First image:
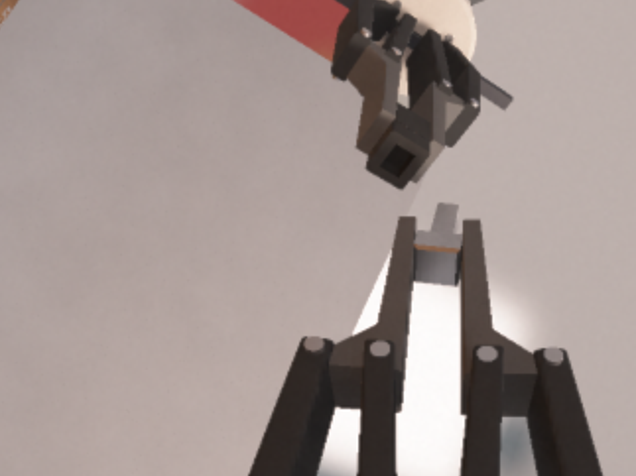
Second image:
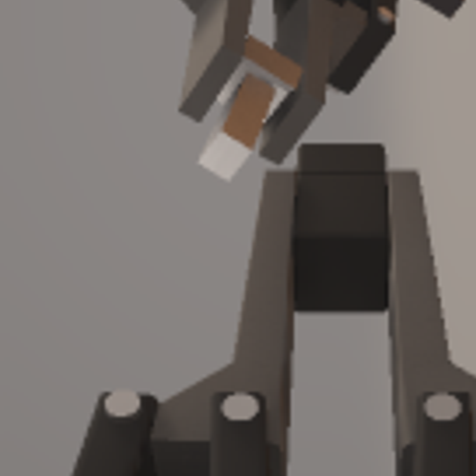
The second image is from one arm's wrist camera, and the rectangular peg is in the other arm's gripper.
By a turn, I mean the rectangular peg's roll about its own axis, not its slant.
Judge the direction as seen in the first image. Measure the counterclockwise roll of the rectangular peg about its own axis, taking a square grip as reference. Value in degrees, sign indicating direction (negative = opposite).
0
